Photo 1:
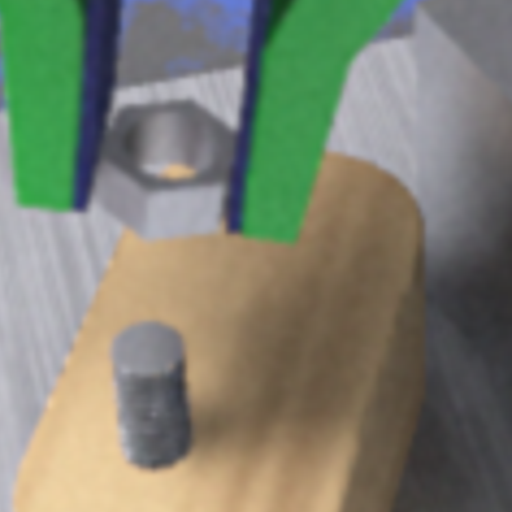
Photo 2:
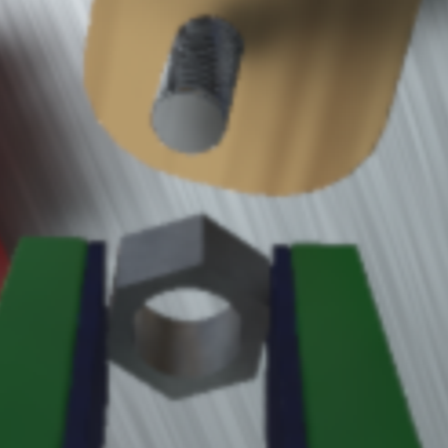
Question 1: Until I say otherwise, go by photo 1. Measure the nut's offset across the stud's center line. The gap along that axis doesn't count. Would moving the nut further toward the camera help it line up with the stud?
No
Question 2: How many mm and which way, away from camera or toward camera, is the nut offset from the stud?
0.7 mm toward the camera.
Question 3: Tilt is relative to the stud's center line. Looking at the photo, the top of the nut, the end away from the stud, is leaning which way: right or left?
right
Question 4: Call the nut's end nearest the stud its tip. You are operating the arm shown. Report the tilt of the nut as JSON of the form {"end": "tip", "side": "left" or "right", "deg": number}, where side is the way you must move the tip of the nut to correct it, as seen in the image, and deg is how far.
{"end": "tip", "side": "right", "deg": 8}
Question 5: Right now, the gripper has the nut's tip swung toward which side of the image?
Left
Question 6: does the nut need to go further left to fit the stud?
yes
